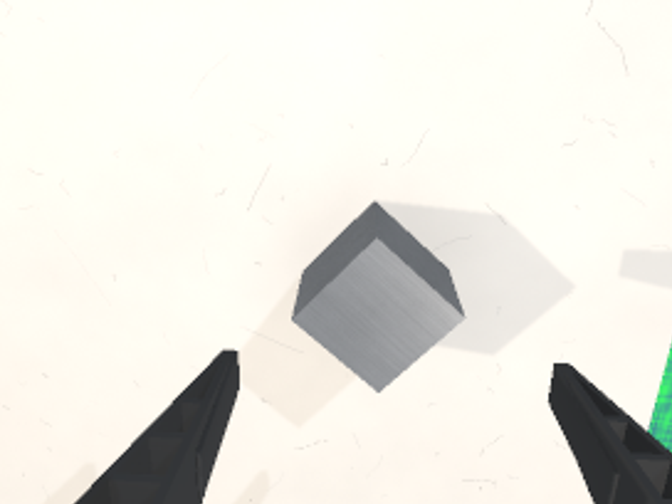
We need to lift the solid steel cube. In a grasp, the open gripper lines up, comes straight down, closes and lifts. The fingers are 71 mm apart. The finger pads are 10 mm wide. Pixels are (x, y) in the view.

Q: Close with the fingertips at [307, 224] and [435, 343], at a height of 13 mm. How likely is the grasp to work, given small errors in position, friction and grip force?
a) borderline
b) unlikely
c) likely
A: c
